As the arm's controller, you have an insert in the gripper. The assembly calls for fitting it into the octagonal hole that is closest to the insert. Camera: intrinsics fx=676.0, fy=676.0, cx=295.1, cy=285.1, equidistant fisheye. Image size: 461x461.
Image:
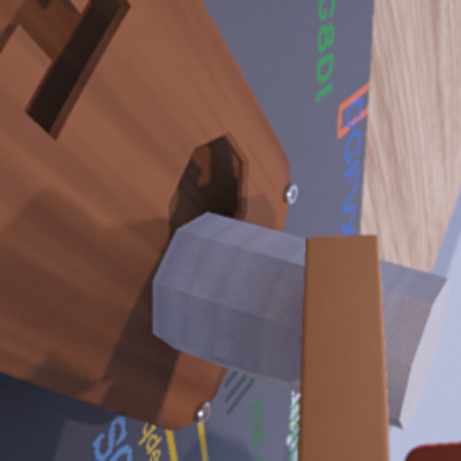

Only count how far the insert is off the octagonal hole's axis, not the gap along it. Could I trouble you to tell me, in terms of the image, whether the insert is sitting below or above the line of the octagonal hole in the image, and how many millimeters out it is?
Below, 13 mm

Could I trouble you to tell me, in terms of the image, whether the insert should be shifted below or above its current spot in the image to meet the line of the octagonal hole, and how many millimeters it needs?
Above, 13 mm

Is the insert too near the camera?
Yes
